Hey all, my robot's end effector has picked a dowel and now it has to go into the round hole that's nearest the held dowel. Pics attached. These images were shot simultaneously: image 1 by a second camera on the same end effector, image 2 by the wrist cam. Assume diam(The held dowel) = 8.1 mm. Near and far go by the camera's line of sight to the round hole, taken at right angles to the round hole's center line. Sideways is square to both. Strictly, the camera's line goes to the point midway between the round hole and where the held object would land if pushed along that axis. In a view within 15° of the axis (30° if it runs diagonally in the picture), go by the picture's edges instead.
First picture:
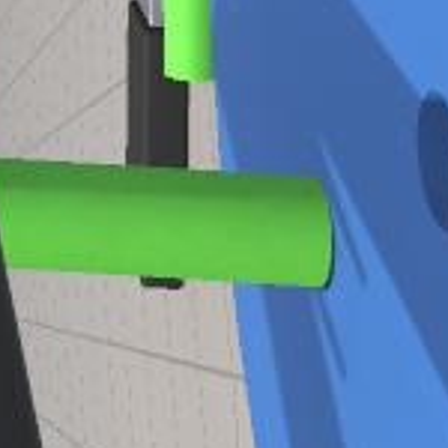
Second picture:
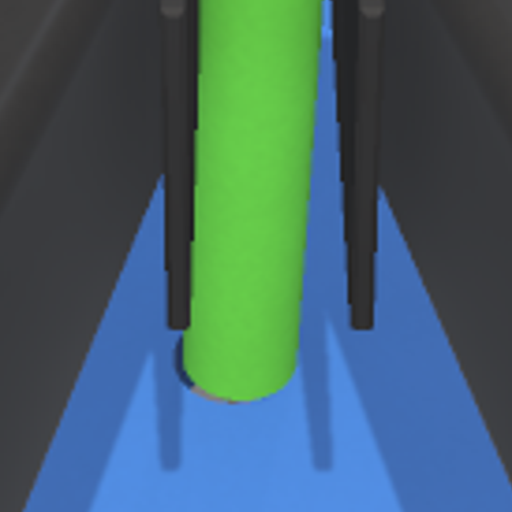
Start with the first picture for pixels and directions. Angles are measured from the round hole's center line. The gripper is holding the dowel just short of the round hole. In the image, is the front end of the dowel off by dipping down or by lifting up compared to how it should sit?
down
